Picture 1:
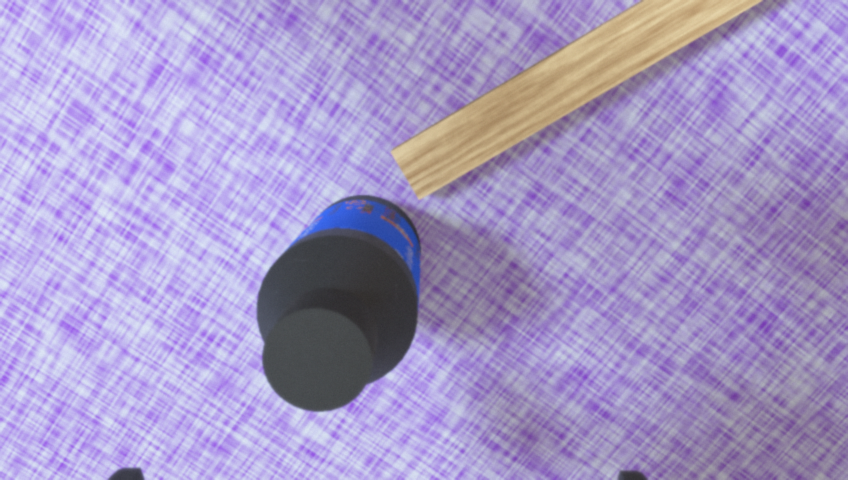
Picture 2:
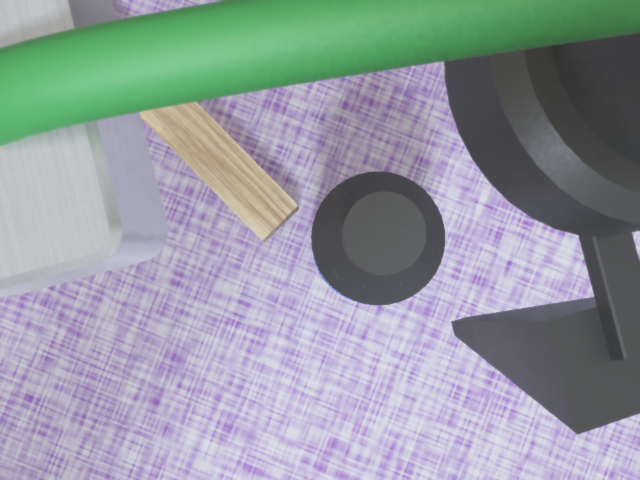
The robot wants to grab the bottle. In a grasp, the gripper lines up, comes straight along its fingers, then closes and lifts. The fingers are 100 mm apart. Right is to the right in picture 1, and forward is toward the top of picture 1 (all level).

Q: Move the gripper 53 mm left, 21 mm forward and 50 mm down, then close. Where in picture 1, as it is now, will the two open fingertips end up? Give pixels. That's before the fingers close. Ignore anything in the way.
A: [24, 308] and [381, 309]

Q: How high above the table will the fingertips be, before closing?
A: 103 mm

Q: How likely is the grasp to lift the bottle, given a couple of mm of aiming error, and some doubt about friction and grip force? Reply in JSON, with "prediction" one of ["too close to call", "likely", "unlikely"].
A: {"prediction": "too close to call"}
